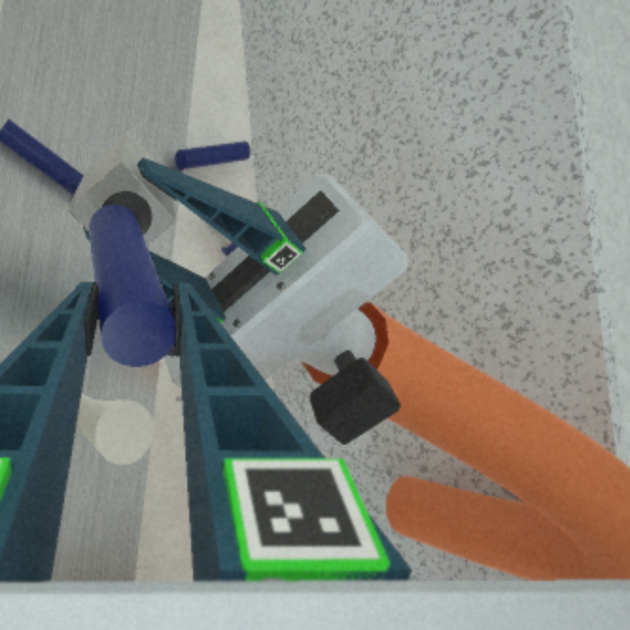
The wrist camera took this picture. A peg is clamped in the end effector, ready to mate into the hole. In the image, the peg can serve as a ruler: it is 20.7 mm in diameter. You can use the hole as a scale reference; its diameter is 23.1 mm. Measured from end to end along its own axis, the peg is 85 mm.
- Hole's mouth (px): (126, 216)
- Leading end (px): (113, 228)
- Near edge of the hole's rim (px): (130, 191)
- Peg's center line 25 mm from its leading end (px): (119, 251)
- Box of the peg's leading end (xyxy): [89, 204, 138, 251]
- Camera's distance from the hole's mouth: 23.0 cm
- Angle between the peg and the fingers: 9°

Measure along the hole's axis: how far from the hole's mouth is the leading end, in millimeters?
Hard to tell at this size: roughly 0 to 19 mm. A closer look would settle it.
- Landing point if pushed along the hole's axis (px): (116, 216)

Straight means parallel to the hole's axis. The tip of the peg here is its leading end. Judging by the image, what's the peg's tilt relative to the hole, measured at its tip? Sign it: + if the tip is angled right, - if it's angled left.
-8°

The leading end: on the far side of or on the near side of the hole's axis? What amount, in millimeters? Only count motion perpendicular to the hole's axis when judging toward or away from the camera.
1 mm to the far side
